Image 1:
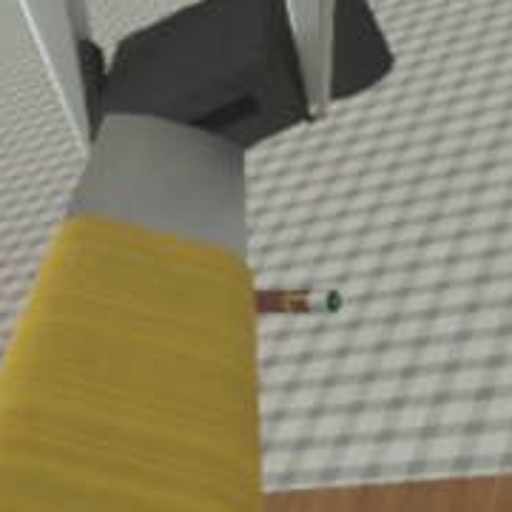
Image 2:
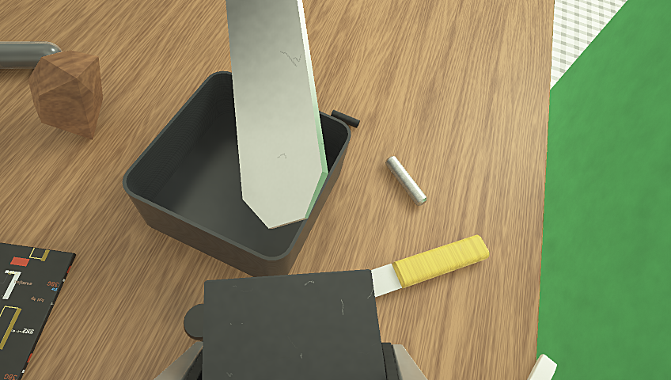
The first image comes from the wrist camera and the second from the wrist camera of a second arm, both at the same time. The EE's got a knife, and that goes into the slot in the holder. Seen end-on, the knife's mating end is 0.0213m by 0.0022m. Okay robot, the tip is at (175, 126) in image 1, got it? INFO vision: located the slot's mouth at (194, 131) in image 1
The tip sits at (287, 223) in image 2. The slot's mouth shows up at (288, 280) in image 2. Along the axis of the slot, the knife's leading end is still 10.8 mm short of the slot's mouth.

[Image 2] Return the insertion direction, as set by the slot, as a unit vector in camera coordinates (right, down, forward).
[0.10, 0.91, -0.39]
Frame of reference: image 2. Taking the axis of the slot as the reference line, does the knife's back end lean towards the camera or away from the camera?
Towards
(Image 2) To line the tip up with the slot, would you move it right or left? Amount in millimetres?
Left, 0.5 mm
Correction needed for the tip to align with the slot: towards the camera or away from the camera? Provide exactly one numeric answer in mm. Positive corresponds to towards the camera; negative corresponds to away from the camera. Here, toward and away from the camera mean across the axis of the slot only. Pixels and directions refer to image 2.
-5.3
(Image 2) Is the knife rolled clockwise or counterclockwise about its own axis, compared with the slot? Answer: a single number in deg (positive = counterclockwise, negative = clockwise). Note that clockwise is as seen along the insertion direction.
-42
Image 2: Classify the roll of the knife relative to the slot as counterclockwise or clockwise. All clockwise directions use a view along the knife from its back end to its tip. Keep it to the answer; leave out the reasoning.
Clockwise
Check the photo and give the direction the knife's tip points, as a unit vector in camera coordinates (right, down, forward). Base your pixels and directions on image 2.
[0.15, 0.95, -0.28]
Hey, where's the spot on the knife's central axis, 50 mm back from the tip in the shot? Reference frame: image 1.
(159, 218)
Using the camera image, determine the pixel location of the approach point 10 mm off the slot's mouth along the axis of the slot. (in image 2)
(286, 234)
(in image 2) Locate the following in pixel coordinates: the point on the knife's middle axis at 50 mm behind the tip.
(264, 22)
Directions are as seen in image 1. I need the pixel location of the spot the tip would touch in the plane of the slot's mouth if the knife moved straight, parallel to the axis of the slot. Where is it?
(178, 103)
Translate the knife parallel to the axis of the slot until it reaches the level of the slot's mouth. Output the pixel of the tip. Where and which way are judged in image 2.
(290, 275)
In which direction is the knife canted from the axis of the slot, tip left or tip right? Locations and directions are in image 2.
Right
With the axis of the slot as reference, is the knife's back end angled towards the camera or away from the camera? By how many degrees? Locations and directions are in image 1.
Towards, 7°
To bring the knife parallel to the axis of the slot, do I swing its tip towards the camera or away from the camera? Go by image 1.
Towards
